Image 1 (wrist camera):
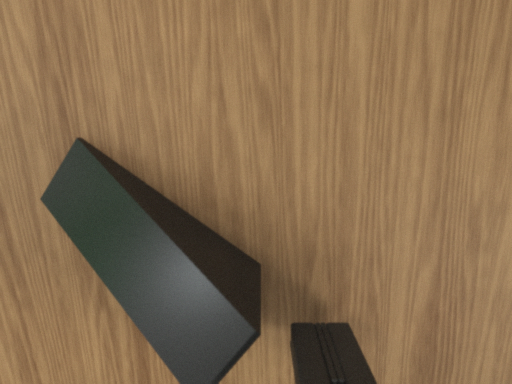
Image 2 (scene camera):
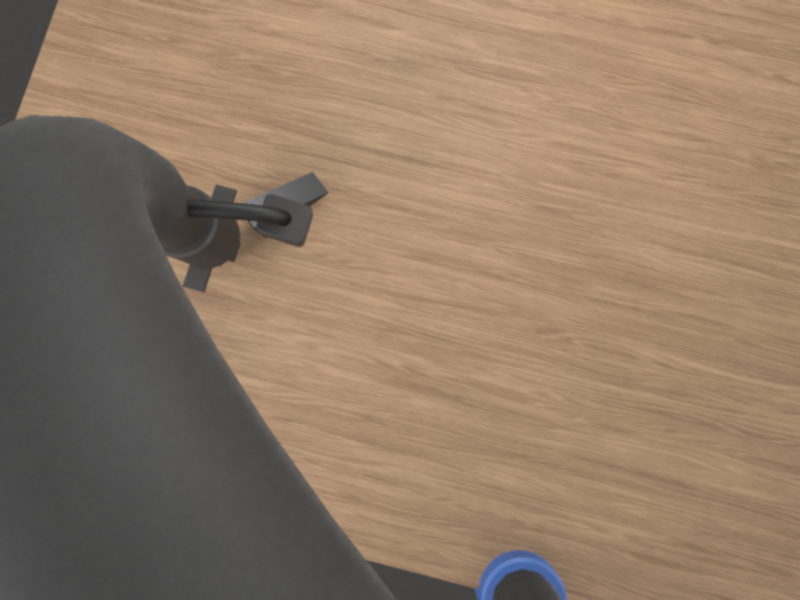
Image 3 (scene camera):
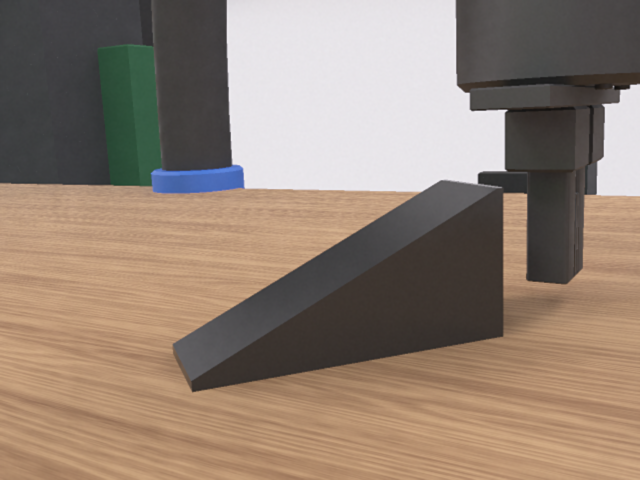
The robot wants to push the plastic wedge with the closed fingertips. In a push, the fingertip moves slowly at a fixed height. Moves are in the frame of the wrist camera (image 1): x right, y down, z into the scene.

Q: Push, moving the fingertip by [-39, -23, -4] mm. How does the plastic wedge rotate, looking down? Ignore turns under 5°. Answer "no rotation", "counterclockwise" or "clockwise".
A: no rotation

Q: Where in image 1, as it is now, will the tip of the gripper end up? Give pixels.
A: [228, 285]

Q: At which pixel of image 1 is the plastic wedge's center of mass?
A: [169, 264]
